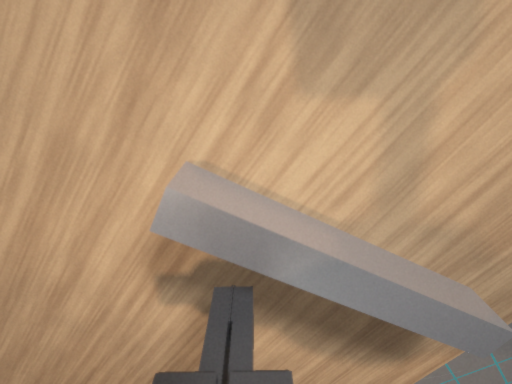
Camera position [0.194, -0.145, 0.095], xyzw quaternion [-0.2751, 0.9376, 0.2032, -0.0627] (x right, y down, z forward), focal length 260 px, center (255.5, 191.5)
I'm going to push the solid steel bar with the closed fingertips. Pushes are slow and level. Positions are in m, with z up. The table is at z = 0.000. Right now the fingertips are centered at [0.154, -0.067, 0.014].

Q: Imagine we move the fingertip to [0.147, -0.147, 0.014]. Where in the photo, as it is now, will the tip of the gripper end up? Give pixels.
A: [380, 154]

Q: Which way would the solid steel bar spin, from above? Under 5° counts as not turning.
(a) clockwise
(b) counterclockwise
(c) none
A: a
